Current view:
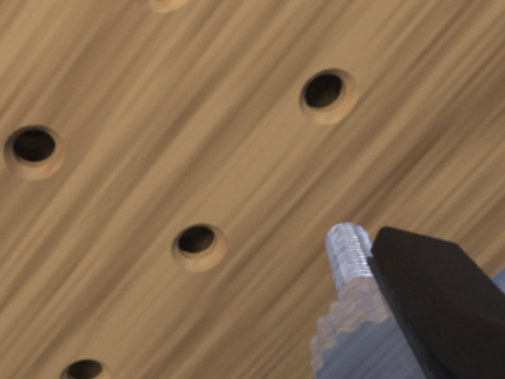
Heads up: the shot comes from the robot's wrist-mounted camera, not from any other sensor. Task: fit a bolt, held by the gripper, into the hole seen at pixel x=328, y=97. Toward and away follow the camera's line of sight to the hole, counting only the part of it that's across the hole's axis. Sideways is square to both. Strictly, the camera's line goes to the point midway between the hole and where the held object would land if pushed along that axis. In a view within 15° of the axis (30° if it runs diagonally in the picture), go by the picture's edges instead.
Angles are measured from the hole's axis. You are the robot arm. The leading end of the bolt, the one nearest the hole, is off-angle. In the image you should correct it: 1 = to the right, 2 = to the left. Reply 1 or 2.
2
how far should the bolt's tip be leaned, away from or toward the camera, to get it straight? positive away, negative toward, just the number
-19°
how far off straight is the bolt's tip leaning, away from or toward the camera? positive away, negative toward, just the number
+19°
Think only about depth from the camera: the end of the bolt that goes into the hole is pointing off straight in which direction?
Away from the camera
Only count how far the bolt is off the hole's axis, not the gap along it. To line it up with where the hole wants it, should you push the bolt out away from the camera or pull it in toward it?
Pull in
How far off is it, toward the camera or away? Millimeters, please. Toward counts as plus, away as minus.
-11.1 mm
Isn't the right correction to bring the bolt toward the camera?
Yes
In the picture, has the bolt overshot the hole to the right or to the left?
It has overshot to the left.
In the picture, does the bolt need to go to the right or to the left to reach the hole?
It needs to go to the right.
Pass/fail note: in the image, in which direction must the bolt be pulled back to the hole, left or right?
Right
